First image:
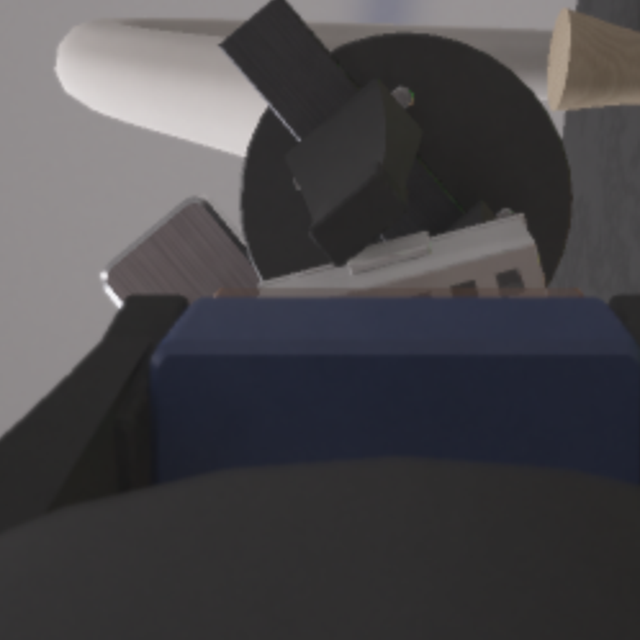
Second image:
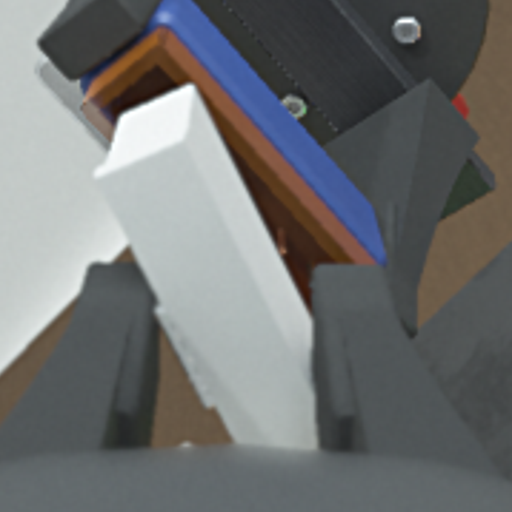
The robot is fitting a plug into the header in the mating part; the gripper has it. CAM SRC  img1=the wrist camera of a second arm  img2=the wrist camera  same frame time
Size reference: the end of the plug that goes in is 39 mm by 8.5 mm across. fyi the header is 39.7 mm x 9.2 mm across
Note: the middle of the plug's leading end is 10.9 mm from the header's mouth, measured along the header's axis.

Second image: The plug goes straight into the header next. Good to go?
No. Twist the plug 15° counterclockwise, as seen from its tail end. Then push it straight in.
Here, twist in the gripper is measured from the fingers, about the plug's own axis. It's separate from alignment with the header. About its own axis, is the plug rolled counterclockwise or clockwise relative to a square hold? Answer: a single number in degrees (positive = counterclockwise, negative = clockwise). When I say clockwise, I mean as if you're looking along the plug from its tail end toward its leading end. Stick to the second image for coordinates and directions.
26
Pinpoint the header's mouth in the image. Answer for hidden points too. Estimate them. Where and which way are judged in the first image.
[398, 341]
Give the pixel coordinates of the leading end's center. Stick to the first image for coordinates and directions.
[398, 312]
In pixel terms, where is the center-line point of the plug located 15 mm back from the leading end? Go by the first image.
[398, 281]
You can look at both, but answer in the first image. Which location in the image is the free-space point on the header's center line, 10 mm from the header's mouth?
[398, 315]
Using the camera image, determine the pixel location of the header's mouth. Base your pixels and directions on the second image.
[235, 205]
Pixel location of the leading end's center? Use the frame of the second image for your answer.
[234, 250]
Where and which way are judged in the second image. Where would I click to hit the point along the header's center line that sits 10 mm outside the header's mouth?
[235, 245]
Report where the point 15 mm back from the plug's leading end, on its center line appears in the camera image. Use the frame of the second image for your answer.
[233, 326]
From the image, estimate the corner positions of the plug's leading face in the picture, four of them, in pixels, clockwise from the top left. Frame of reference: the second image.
[122, 115], [192, 83], [341, 378], [273, 405]
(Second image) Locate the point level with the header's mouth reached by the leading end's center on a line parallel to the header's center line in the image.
[235, 205]
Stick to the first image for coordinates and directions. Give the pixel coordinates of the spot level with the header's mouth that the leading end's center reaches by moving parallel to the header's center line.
[398, 340]
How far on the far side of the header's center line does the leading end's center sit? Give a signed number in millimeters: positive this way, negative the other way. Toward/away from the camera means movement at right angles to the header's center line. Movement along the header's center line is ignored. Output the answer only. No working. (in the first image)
-0.1
